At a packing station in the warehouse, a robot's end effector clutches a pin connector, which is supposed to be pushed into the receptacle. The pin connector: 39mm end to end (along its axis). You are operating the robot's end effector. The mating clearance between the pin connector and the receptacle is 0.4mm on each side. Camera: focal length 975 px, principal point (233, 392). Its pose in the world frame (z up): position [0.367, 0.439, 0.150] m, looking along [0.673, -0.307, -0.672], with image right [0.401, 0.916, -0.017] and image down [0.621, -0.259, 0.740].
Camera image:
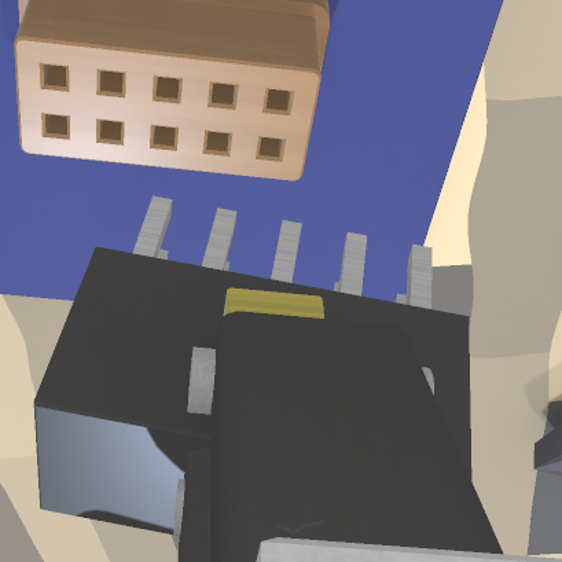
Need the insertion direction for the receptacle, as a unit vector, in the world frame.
[0.00, 0.00, -1.00]
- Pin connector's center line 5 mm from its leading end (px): (281, 280)
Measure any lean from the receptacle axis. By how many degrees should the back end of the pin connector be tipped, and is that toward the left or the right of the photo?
8°, toward the right.
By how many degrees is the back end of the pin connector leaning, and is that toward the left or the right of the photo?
8°, toward the left.
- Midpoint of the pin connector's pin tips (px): (285, 254)
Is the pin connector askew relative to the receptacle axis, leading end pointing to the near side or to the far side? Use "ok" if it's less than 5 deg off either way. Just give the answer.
ok
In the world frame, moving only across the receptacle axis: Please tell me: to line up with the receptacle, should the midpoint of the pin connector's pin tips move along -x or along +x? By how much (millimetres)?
7.4 mm -x
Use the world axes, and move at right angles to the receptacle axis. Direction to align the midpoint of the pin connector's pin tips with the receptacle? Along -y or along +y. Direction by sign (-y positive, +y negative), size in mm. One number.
15.2
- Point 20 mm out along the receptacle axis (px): (156, 197)
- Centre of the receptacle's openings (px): (165, 114)
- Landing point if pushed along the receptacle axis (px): (281, 119)
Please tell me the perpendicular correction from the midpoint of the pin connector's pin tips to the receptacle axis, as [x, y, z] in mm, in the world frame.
[-7.4, -15.2, 0.0]
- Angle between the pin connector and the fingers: 8 deg
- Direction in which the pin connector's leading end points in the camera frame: [0.15, -0.72, 0.68]
